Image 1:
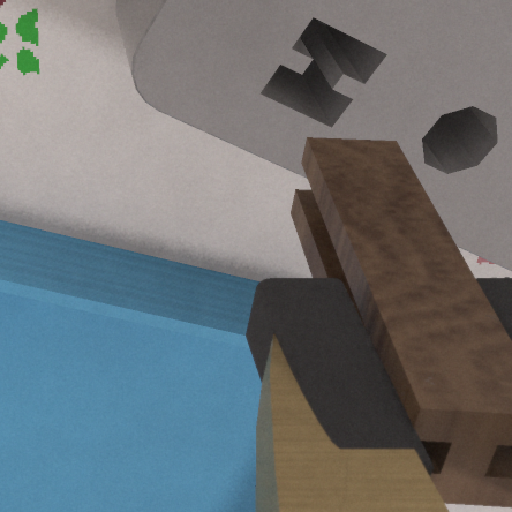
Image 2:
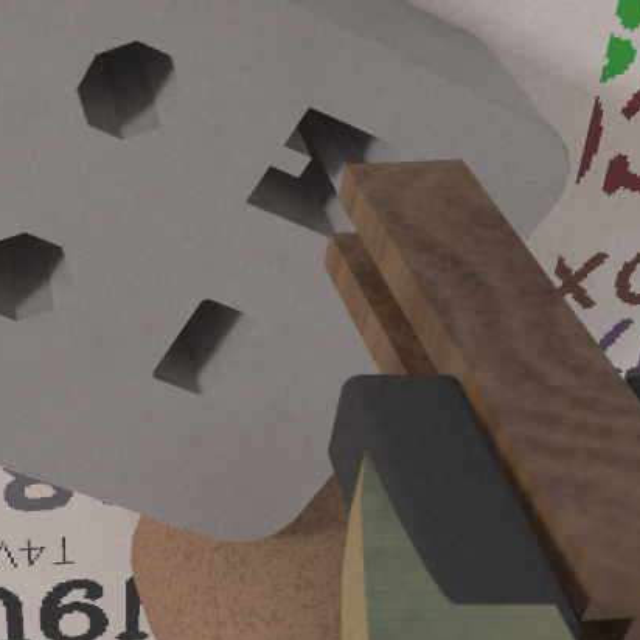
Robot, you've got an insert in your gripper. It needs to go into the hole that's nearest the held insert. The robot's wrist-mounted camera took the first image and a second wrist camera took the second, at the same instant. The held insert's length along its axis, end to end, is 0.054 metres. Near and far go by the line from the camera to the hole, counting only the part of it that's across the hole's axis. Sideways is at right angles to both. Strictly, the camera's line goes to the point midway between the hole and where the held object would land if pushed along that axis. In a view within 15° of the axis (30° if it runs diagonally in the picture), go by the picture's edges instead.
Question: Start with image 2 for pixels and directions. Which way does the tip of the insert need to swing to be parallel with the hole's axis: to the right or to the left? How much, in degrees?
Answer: right, 2 degrees
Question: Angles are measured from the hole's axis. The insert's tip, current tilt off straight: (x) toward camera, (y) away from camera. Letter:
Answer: x
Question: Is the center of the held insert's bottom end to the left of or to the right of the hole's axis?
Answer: right
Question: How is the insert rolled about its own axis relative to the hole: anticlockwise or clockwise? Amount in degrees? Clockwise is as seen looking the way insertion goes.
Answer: anticlockwise, 25 degrees
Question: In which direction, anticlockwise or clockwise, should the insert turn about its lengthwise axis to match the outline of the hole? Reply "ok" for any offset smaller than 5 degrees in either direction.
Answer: clockwise
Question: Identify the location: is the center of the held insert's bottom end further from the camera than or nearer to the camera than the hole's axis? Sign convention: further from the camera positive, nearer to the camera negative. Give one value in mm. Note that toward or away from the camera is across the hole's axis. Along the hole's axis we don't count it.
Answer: -4.8
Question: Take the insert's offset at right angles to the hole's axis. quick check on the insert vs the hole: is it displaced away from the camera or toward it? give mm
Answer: toward the camera, 4.8 mm
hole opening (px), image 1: [322, 74]
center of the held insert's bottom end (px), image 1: [341, 178]
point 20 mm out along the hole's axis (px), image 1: [362, 139]
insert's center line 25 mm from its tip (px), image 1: [388, 281]
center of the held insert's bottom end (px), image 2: [391, 213]
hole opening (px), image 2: [325, 176]
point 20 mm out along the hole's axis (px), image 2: [372, 273]
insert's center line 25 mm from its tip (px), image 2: [488, 370]
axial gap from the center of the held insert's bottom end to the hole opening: 18.9 mm
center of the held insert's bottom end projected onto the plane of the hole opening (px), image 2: [343, 125]
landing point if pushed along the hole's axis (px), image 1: [307, 113]
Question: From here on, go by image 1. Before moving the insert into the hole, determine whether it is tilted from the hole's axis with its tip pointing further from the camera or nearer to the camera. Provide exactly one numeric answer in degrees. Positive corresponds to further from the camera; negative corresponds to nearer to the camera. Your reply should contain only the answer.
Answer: +4
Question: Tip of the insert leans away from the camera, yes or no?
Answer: Yes
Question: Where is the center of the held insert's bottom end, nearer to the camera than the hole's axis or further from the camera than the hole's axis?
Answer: further
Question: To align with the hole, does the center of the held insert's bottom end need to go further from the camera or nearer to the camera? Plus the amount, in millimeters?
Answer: nearer, 4.5 mm
